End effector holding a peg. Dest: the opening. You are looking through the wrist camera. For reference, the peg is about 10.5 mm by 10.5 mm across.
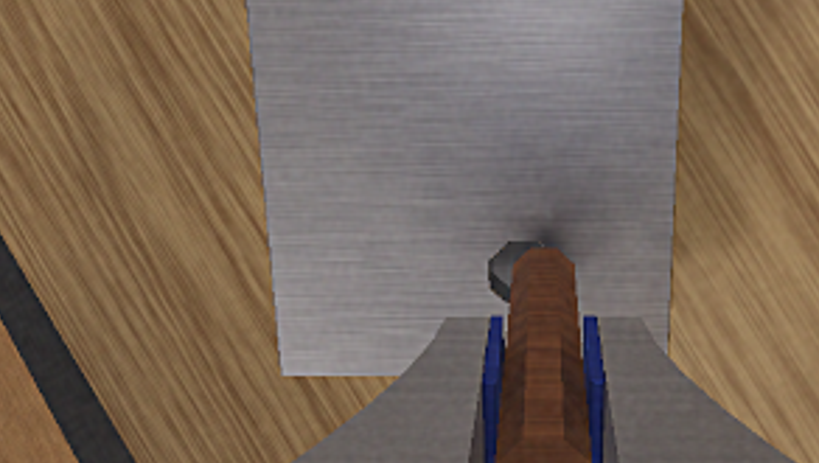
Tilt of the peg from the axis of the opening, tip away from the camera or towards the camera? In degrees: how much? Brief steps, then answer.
Tip at (543, 275)
30 mm back along its center line: (543, 373)
If it were straight, that would be at (543, 361)
The difference has a component of 12.2 px away from the camera
At about 6.73 px/mm, that's 12.2 / 6.73 = 1.8 mm
Its tail end leans asin(1.8 / 30) = 3° that way, so its tip points towards the camera
Answer: towards, 3°
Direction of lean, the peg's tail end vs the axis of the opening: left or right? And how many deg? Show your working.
Tip at (543, 275)
30 mm back along its center line: (543, 373)
If it were straight, that would be at (543, 361)
The difference has a component of 0.8 px right
At about 7.43 px/mm, that's 0.8 / 7.43 = 0.1 mm
Its tail end leans asin(0.1 / 30) = 0° that way
Answer: 0°
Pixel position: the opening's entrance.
(523, 274)
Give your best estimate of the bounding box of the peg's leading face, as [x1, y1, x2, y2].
[512, 247, 574, 303]
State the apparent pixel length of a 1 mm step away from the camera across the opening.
5.3
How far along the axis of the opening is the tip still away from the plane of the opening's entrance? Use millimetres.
3.0 mm
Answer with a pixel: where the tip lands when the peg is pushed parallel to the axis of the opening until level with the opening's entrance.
(543, 269)
